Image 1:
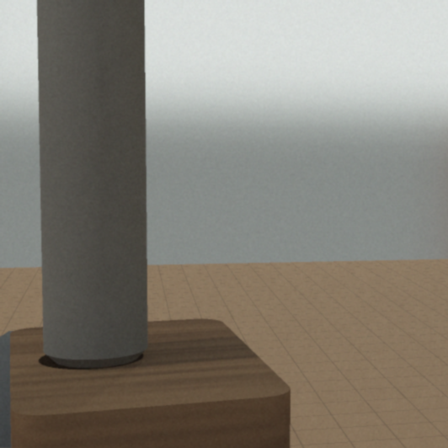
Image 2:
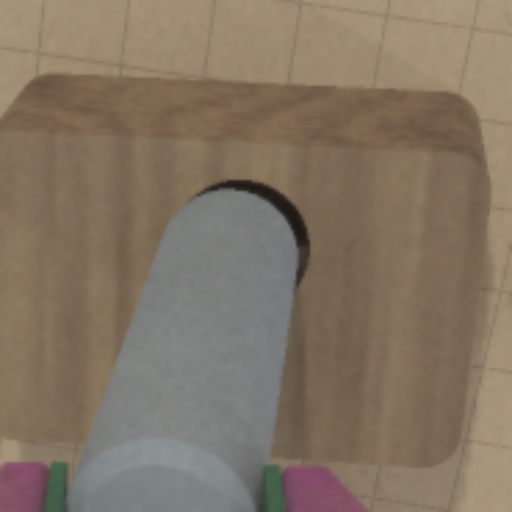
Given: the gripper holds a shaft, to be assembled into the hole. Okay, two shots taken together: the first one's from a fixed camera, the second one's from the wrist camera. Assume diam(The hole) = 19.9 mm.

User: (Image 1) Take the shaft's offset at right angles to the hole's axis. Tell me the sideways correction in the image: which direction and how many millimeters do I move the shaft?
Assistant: Left, 1 mm

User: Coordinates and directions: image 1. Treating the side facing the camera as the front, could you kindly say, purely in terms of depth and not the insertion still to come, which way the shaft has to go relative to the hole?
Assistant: Toward the back

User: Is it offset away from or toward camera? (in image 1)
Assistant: Toward

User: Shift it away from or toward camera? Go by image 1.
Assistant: Away
